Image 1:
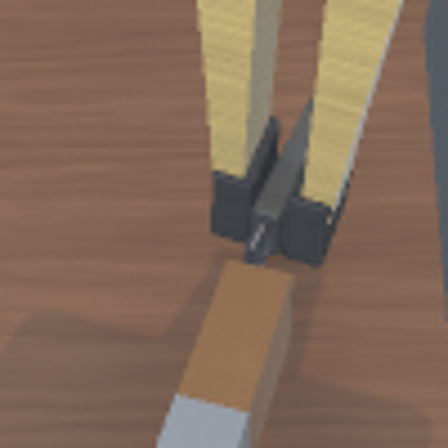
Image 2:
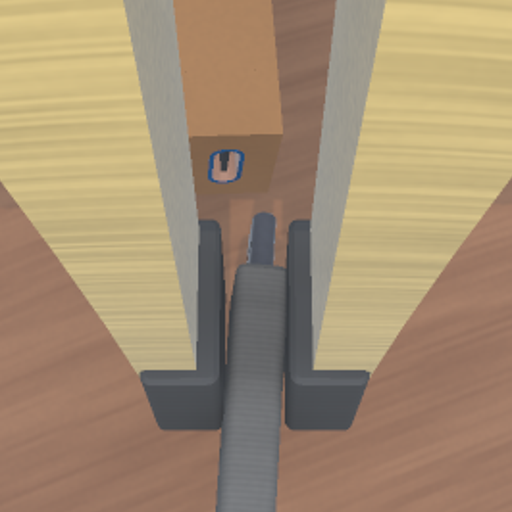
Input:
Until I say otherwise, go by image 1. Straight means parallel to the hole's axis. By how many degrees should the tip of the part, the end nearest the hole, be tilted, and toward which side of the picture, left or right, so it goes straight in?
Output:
6° to the right

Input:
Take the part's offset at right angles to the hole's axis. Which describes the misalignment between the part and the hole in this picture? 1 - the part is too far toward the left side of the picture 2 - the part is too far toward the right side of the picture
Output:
1

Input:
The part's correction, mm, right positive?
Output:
3.5 mm

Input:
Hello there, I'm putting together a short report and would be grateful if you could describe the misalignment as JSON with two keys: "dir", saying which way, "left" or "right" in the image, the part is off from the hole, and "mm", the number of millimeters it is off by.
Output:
{"dir": "left", "mm": 3.5}

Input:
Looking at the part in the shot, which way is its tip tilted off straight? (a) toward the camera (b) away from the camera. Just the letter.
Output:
b

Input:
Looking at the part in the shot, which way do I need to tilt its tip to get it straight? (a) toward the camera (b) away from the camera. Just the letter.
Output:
a
